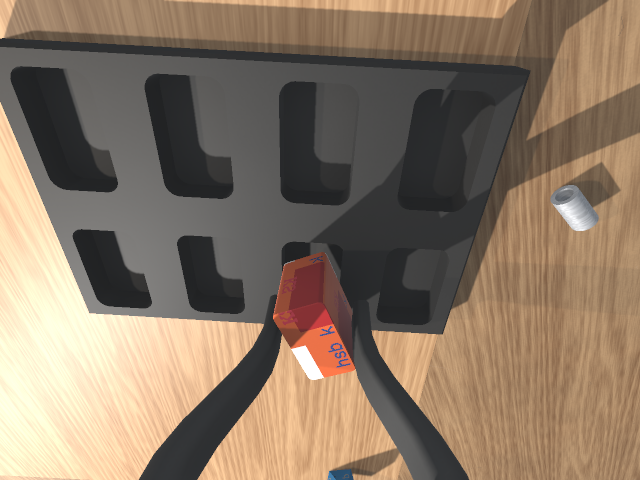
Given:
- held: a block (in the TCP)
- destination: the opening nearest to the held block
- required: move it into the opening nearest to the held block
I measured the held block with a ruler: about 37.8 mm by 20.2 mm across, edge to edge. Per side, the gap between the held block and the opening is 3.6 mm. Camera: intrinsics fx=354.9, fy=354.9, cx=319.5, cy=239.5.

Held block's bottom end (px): [319, 289]
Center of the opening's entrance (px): [311, 283]
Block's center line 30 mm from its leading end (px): [316, 338]
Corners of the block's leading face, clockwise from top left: [282, 263], [325, 250], [353, 313], [314, 323]
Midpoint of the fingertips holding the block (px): [318, 308]
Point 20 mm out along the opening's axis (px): [308, 314]
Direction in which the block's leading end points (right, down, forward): [0.04, -0.51, 0.86]
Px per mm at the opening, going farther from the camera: 1.7
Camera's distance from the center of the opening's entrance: 16.5 cm
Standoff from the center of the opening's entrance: 2 mm
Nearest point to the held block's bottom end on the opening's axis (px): [311, 285]
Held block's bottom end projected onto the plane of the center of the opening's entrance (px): [319, 287]
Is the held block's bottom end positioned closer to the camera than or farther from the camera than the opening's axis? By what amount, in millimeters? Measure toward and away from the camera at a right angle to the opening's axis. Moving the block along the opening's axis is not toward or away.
Farther, 2 mm
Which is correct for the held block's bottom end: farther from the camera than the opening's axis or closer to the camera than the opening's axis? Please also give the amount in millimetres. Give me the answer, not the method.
Farther, 2 mm
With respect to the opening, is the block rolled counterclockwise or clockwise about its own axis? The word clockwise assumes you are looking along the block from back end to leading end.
Counterclockwise
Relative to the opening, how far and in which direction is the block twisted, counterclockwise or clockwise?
It's twisted 24° counterclockwise.
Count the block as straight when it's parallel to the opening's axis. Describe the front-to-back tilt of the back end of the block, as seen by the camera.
Leaning toward the camera
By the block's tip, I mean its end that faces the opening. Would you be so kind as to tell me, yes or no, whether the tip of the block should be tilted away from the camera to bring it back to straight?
No
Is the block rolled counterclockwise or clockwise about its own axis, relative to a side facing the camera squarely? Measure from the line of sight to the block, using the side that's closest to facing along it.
Counterclockwise
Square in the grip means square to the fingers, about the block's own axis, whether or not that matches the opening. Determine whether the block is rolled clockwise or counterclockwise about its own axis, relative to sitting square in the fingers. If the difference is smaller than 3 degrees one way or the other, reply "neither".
Counterclockwise
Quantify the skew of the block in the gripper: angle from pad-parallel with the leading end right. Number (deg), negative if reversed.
0
